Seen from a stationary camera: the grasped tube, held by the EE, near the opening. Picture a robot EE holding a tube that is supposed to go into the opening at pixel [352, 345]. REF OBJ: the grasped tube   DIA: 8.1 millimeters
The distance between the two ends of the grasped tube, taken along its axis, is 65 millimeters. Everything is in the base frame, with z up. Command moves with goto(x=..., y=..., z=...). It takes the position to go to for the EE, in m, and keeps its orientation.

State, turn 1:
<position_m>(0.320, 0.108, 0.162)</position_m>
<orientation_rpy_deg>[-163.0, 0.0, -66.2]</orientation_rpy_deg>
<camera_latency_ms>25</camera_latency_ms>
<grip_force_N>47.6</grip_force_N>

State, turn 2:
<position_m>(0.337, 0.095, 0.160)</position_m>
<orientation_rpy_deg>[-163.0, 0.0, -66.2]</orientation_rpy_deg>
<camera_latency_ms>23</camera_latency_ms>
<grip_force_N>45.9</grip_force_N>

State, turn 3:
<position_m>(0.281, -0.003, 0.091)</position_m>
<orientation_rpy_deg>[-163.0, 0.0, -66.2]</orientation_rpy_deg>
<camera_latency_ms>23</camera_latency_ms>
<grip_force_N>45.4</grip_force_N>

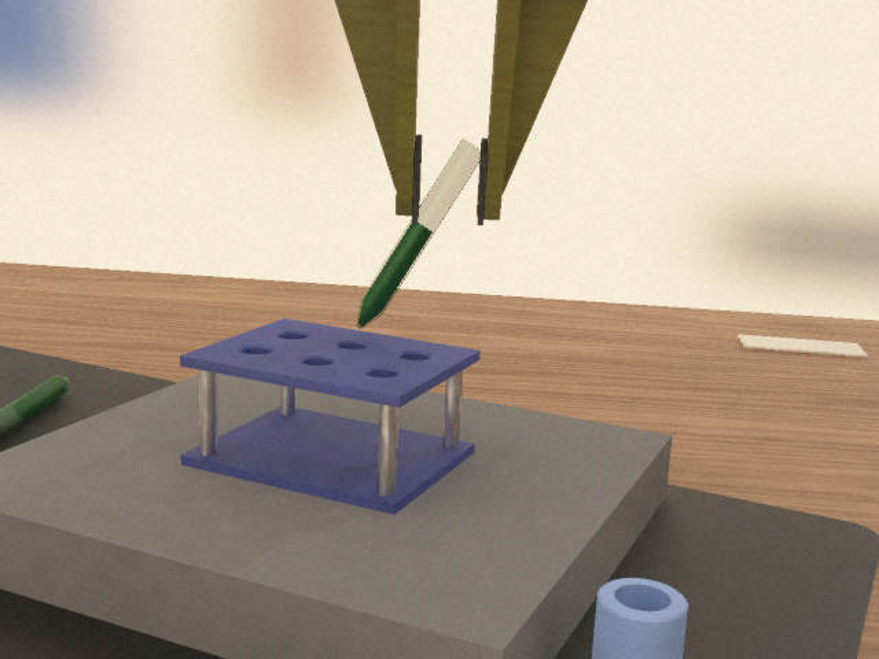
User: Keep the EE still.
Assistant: goto(x=0.281, y=-0.003, z=0.091)
